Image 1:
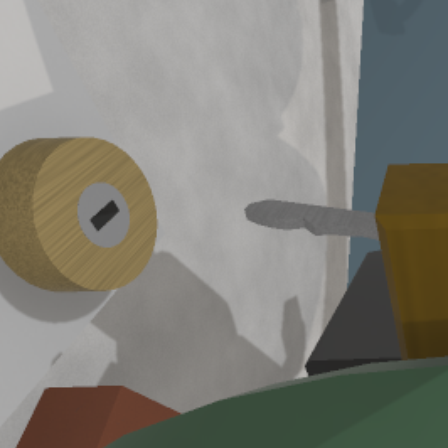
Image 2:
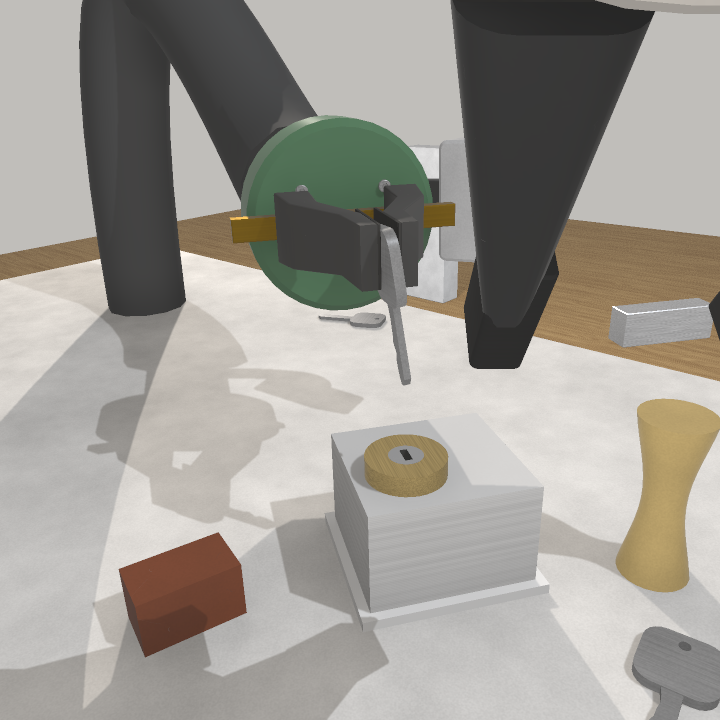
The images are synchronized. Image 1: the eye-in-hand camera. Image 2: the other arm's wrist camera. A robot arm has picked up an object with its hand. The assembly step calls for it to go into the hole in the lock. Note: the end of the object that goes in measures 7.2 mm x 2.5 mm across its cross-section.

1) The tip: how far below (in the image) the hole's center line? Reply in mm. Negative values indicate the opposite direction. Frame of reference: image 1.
0.0
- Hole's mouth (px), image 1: (105, 215)
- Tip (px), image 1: (248, 211)
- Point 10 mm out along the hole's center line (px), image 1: (155, 213)
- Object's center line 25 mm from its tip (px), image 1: (370, 227)
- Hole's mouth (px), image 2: (405, 454)
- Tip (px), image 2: (405, 383)
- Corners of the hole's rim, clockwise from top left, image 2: (399, 450), (406, 449), (413, 459), (405, 460)
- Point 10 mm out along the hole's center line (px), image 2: (405, 430)
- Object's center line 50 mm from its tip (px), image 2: (383, 243)
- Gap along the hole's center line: 28.7 mm
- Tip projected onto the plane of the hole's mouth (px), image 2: (405, 454)
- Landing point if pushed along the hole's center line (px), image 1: (105, 215)
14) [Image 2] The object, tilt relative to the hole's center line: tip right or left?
Right
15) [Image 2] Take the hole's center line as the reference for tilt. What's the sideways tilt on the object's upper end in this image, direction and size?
Left, 8.5°
